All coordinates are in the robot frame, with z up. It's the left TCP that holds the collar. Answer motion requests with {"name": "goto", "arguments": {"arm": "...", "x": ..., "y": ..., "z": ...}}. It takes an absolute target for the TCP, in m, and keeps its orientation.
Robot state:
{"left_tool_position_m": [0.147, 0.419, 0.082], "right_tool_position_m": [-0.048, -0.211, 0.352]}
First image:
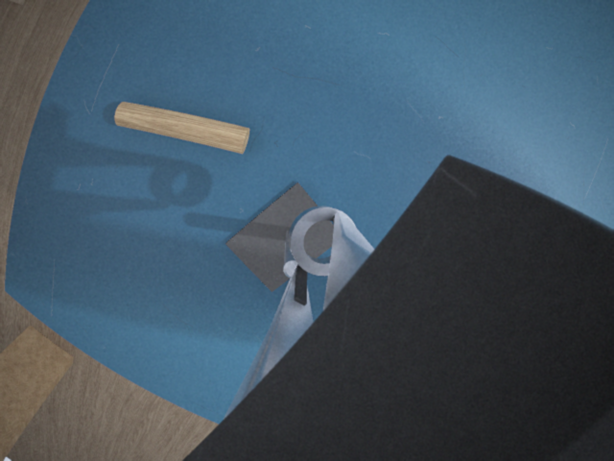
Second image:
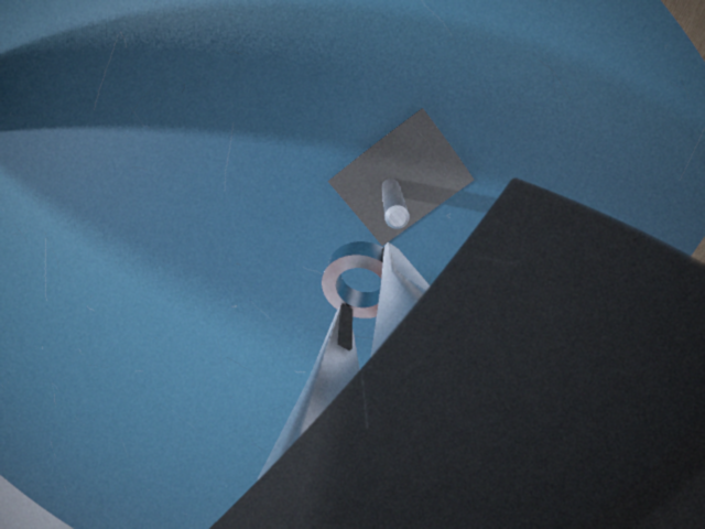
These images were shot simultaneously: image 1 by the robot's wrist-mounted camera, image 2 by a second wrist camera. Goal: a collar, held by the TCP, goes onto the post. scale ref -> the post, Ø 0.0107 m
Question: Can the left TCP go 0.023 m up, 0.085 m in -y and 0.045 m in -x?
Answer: {"name": "goto", "arguments": {"arm": "left", "x": 0.102, "y": 0.334, "z": 0.105}}
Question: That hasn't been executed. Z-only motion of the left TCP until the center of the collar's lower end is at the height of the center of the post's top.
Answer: {"name": "goto", "arguments": {"arm": "left", "x": 0.147, "y": 0.419, "z": 0.072}}
